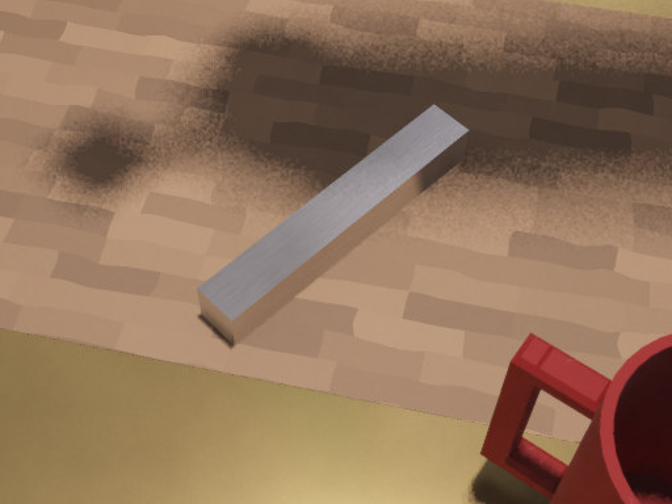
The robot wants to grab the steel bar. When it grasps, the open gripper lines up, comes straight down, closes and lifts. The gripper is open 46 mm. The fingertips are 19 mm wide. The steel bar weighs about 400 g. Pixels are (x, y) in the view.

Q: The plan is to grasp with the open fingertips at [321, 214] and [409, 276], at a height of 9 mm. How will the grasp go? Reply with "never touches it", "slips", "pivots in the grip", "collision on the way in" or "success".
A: collision on the way in
